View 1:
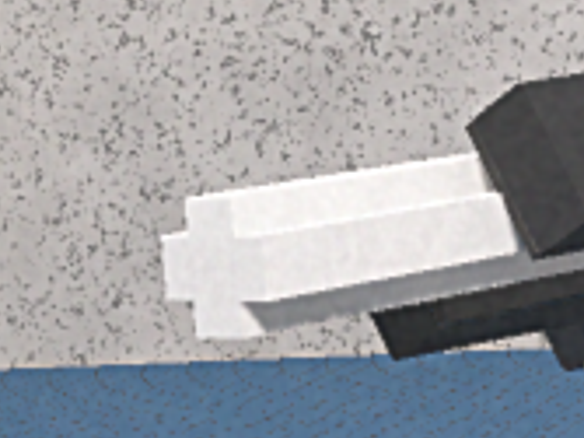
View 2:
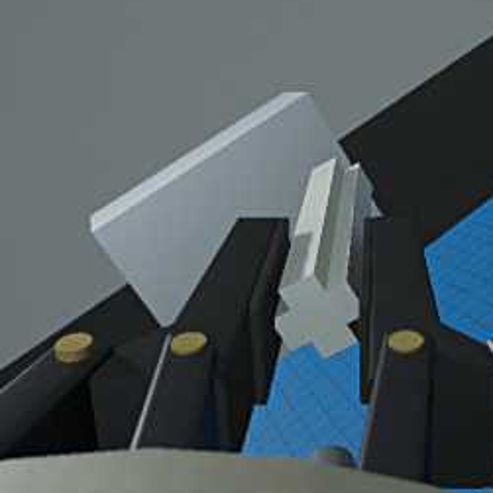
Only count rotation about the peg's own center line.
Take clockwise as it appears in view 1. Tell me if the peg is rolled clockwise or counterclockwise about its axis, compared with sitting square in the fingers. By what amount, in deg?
29 degrees clockwise
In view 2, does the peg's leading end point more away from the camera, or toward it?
Away
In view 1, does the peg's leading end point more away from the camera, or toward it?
Toward
